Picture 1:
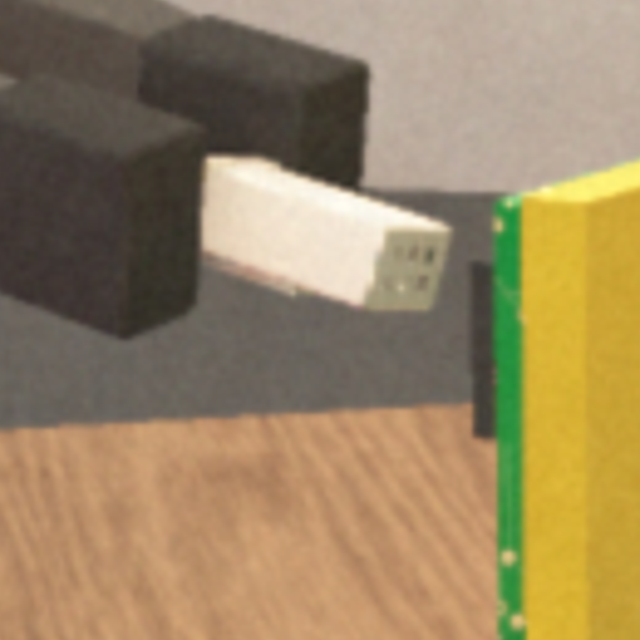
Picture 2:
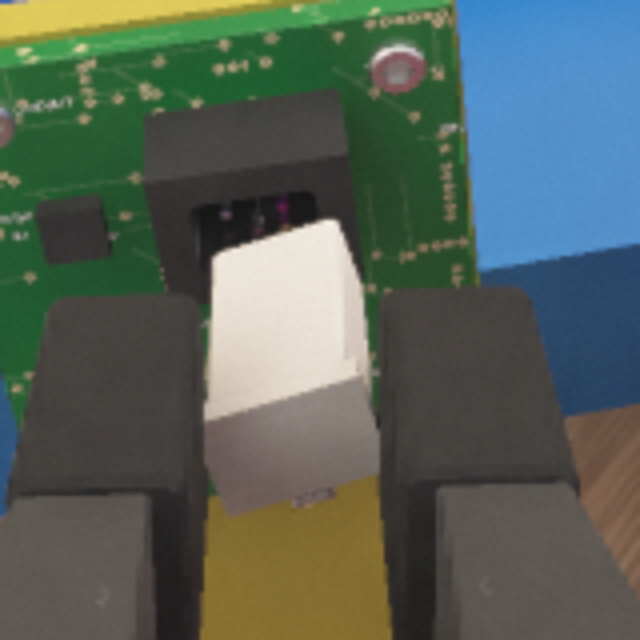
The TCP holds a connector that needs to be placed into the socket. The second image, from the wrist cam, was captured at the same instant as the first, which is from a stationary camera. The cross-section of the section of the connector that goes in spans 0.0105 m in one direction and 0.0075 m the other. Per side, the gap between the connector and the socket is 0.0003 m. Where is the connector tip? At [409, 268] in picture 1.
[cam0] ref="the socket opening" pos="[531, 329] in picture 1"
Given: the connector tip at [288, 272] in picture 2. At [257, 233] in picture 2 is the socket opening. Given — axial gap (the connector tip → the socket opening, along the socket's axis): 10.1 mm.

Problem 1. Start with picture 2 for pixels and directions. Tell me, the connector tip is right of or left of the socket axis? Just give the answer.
right
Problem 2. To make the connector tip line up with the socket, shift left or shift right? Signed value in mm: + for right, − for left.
-2.4
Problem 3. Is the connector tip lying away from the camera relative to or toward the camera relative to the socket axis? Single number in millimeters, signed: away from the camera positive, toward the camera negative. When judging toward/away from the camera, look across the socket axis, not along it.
-4.9
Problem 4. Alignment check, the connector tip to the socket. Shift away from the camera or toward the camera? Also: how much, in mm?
4.9 mm away
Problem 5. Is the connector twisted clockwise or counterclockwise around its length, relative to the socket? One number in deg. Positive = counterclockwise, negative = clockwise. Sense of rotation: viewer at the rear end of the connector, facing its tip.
+11
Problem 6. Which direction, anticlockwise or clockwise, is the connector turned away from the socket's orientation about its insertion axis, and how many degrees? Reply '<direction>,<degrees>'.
anticlockwise,11
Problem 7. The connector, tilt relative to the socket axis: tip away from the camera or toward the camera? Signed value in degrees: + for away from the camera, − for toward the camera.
+11
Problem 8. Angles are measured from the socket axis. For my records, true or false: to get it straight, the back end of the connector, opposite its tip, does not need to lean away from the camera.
False
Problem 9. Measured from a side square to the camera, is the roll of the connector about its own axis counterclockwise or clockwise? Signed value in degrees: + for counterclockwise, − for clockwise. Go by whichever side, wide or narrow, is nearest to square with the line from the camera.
+18
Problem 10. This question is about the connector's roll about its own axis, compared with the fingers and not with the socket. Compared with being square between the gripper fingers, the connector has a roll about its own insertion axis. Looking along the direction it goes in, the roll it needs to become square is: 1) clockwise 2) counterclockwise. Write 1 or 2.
1
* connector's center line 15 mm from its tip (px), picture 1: [269, 220]
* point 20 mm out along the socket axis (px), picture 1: [332, 305]
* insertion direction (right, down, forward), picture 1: [0.69, 0.12, -0.71]
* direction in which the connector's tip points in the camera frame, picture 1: [0.67, 0.30, -0.68]
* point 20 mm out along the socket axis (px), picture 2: [269, 415]
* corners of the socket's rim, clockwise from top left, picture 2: [187, 207], [314, 189], [324, 258], [201, 276]
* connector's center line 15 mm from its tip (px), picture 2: [290, 392]
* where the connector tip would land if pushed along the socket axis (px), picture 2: [280, 188]
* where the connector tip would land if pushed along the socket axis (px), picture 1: [512, 280]
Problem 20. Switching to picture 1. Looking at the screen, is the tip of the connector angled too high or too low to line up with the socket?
Too low
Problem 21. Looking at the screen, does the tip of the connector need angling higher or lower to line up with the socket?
Higher
